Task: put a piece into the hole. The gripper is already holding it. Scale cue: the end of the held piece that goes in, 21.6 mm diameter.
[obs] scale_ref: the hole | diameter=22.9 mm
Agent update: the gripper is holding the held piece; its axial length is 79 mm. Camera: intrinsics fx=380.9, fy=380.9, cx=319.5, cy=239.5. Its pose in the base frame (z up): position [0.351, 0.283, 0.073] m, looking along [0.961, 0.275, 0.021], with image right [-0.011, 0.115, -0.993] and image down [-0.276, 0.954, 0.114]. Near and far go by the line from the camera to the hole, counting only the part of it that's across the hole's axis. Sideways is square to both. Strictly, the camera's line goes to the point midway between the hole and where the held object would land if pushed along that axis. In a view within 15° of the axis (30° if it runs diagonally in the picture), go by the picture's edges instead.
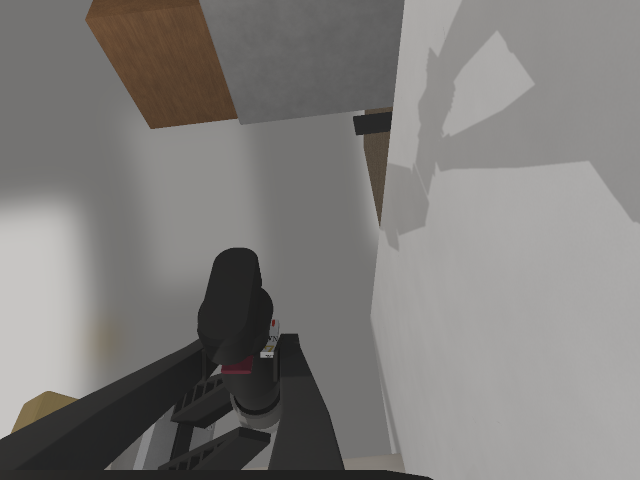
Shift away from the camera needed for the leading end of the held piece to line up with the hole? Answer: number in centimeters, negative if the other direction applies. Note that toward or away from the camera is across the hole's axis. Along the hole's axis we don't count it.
0.00
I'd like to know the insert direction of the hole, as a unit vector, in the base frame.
[0.50, 0.86, 0.09]
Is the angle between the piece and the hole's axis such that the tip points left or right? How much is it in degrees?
0 degrees
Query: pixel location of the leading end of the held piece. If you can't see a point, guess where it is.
(257, 387)
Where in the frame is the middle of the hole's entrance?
(258, 389)
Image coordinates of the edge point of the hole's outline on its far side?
(252, 369)
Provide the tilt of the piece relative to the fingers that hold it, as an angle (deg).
44 degrees
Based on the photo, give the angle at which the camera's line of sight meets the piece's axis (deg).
24 degrees
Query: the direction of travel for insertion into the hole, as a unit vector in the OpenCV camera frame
[0.00, 0.69, 0.72]
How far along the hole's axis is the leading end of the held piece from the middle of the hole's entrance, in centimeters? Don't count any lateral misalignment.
0.23 cm
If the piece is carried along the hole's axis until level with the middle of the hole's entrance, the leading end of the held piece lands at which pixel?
(258, 389)
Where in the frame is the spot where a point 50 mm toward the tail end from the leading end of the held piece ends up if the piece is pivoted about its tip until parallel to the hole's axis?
(242, 334)
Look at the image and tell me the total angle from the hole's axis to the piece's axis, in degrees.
0 degrees
